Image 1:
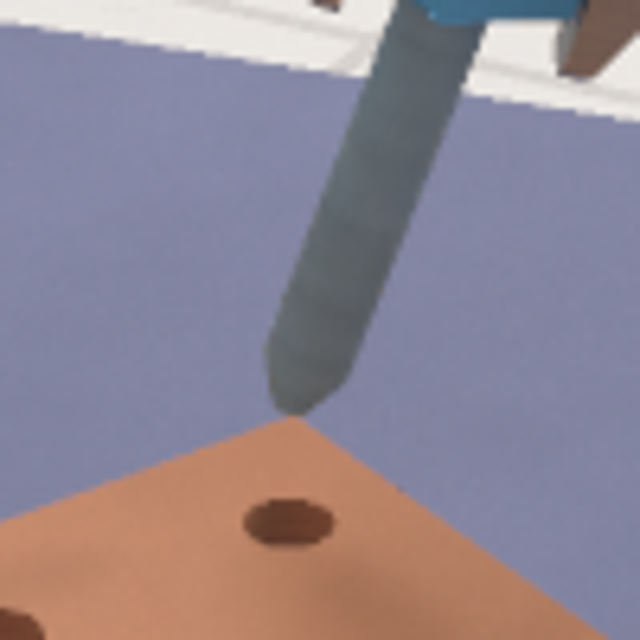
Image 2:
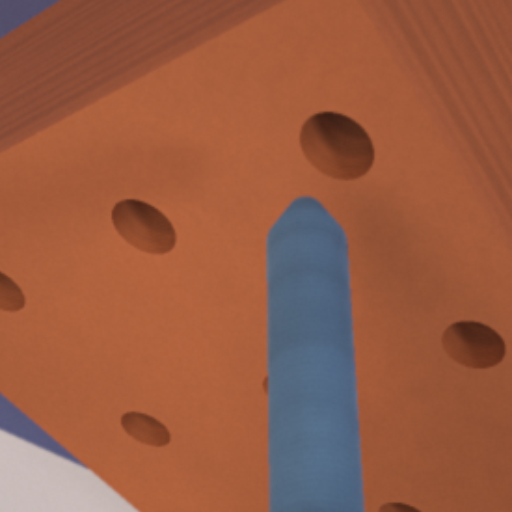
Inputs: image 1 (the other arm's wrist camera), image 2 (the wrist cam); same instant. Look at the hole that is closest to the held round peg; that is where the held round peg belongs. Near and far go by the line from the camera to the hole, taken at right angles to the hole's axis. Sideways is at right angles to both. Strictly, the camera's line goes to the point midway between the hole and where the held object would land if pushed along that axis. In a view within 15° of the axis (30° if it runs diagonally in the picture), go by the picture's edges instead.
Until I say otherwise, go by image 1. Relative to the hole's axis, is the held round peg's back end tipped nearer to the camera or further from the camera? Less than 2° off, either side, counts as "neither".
neither
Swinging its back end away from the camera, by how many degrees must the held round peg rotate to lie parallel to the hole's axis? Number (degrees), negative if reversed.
1
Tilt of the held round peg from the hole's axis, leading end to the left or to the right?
left
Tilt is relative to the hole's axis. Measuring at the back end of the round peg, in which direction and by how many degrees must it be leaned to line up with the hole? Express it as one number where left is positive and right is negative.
+19°
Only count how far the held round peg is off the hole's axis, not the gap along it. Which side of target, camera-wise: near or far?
Far.
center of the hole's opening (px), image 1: (288,523)
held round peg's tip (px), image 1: (289,405)
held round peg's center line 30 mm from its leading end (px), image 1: (410,92)
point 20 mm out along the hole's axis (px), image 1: (286,310)
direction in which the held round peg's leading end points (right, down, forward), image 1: [-0.30, 0.84, 0.46]
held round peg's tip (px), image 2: (305,209)
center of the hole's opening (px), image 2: (336,147)
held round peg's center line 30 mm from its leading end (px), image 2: (315,476)
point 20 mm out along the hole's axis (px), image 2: (272,286)
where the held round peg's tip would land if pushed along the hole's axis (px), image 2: (338,138)
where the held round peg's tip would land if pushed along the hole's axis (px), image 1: (290,516)
